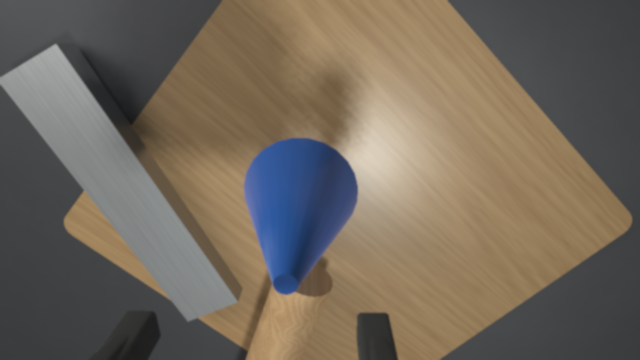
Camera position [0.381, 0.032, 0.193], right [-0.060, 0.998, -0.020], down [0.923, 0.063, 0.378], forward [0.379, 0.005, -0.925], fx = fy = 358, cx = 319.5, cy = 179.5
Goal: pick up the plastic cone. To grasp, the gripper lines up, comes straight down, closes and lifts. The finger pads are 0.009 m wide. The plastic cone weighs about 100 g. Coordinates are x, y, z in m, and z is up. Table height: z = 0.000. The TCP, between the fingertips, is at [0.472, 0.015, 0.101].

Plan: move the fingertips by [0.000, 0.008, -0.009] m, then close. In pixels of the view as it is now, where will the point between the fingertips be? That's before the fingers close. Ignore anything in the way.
[285, 305]

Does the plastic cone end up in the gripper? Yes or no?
No

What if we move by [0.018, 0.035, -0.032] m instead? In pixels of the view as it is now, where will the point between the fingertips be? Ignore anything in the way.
[351, 304]

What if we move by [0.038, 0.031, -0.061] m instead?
[336, 297]

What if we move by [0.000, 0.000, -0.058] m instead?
[279, 234]

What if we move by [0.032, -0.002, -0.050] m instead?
[271, 297]

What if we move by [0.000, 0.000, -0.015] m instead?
[264, 294]

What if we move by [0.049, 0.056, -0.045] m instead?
[384, 338]
